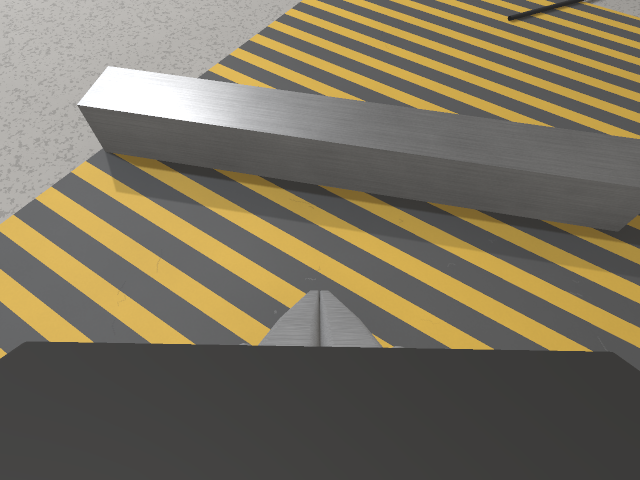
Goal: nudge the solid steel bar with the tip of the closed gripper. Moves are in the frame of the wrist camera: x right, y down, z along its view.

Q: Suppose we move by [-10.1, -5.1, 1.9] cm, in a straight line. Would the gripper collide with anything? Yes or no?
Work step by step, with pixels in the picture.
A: Path of the gripper's tip: [319, 307] to [70, 174]
Height above the table: 0.7 cm to 1.5 cm
Nothing is in the way.
Answer: No
